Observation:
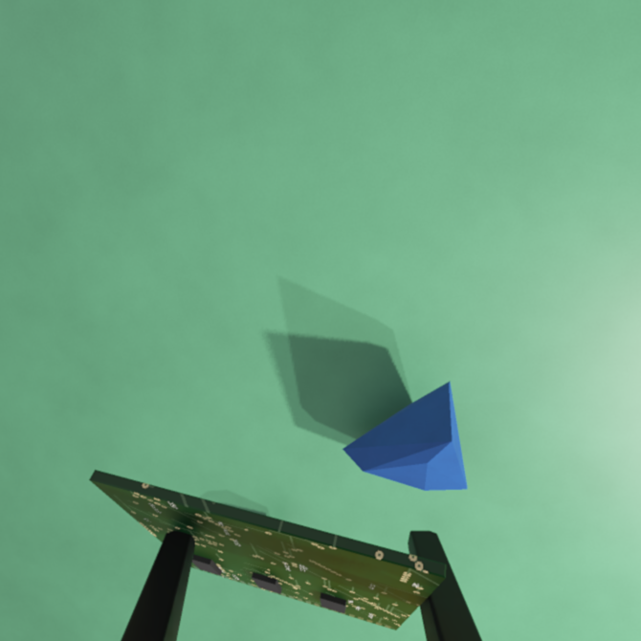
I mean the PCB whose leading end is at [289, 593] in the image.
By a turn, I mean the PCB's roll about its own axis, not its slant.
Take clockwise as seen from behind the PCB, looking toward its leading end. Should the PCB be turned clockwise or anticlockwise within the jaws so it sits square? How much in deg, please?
anticlockwise, 15°

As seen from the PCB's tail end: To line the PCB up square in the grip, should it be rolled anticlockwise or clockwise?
anticlockwise

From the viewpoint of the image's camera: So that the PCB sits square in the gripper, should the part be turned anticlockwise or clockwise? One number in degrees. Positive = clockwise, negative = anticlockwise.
-15

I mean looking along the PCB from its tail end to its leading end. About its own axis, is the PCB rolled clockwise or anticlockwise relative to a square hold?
clockwise
